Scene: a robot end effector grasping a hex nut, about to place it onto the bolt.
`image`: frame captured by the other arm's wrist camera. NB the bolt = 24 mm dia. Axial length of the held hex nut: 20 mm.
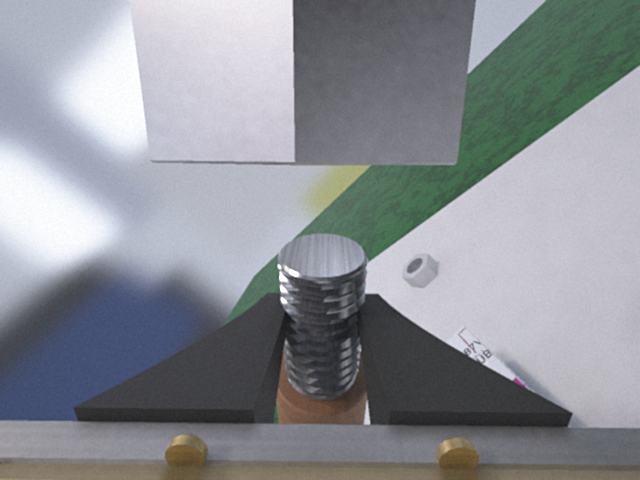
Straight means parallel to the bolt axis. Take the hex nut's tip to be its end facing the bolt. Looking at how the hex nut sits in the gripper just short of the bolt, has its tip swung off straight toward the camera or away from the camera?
Its tip has swung 13° toward the camera.
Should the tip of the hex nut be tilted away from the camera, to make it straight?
Yes
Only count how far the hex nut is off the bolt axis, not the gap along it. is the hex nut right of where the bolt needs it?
no
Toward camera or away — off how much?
18.5 mm toward the camera.
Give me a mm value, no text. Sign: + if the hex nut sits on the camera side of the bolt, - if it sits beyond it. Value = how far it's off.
18.5
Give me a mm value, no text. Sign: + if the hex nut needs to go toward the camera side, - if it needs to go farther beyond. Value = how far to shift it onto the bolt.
-18.5
